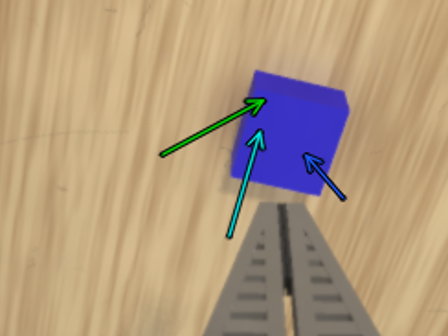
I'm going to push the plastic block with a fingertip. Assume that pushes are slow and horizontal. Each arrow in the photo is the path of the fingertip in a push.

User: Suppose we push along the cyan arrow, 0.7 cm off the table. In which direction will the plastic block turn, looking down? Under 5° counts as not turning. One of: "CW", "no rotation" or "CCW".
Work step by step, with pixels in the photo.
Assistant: The push goes from [229, 236] to [259, 132].
In the photo, it goes mostly up.
The center of mass is at [287, 133].
The push's line passes left of the center of mass.
Pushing up, left of the center of mass, turns it clockwise.
Answer: CW
